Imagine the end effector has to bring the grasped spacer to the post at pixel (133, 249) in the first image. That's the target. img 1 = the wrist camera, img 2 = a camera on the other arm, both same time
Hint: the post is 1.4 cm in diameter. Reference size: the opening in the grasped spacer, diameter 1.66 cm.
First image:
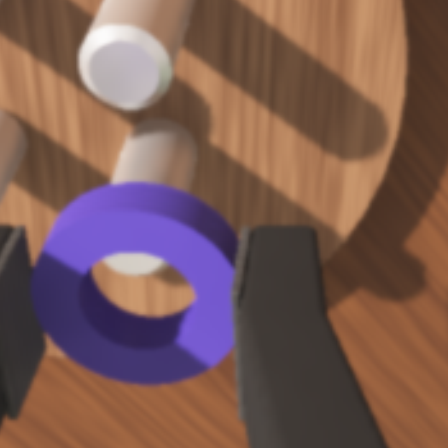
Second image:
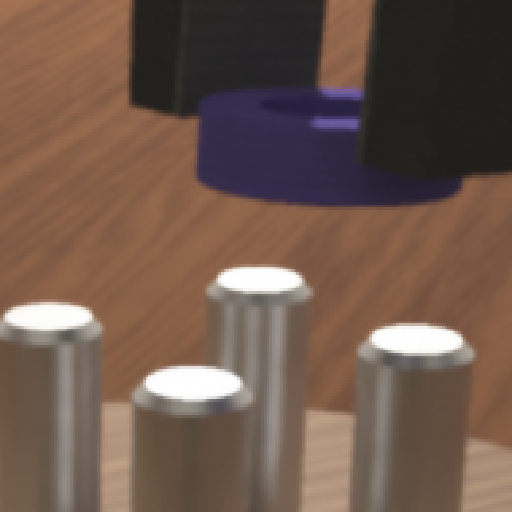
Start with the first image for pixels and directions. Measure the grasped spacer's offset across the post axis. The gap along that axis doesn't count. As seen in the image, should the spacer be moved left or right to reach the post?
Left

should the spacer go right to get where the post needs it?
no

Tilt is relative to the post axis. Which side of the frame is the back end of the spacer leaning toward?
Left

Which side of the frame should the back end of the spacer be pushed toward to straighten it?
Right

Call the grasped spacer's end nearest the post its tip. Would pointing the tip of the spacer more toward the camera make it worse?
No

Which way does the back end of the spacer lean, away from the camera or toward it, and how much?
Toward the camera, 3 degrees.

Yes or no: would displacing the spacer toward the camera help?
No
